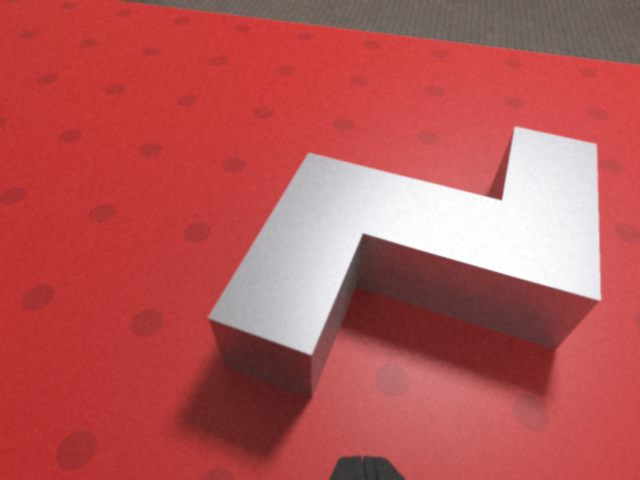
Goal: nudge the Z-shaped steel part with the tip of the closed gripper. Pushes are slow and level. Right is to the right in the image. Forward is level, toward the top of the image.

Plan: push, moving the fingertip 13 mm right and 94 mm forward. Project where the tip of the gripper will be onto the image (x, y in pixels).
(383, 171)

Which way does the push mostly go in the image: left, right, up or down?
up

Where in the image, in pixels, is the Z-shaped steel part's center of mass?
(425, 246)

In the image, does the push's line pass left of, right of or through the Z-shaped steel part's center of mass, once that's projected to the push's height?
Left of it

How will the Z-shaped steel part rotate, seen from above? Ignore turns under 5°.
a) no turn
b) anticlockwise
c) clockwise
c

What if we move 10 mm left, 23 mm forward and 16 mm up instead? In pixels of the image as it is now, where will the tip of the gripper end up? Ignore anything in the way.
(318, 333)

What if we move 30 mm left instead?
(222, 463)

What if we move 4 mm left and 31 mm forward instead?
(341, 335)

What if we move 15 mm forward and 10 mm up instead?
(361, 379)

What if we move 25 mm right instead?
(477, 464)

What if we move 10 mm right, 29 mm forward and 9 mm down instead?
(388, 357)
